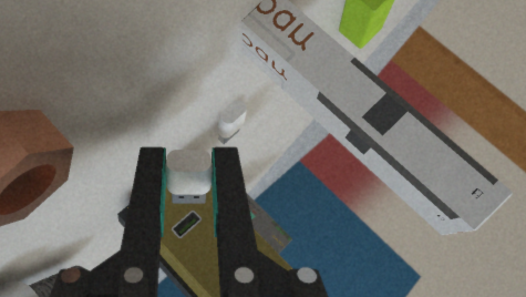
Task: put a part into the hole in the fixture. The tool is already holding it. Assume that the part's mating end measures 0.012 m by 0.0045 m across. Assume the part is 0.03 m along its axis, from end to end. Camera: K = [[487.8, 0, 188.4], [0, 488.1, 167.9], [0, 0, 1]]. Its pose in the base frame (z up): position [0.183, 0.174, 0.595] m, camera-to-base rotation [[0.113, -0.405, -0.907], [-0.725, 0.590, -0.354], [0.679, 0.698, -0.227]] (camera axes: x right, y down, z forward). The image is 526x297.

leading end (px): [188, 197]
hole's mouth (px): [186, 224]
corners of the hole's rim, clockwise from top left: [172, 229], [192, 211], [200, 219], [180, 237]
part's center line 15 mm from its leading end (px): [188, 180]
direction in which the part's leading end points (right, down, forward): [0.00, 0.44, 0.90]
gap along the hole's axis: 42.3 mm
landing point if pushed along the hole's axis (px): [180, 228]
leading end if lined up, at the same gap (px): [196, 191]
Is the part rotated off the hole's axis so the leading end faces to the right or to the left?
right
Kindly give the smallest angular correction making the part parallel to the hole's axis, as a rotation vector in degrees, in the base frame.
[0, -6, -1]
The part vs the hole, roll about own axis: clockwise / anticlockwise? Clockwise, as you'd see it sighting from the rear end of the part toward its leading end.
clockwise
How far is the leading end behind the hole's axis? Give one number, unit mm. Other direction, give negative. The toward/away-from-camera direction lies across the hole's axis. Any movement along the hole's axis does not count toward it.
-2.9
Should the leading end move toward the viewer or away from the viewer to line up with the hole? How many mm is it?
away, 2.9 mm
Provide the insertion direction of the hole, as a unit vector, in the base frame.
[-1.00, -0.04, 0.00]
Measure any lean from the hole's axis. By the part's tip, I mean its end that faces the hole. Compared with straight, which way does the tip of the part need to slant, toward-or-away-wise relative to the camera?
Away from the camera
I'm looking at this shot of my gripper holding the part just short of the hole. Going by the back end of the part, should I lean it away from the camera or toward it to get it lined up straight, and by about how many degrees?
Toward the camera, 2°
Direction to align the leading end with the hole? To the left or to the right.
right
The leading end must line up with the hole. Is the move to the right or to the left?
right
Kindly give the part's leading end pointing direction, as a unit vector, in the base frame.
[-0.99, -0.06, 0.10]
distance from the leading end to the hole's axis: 3.5 mm
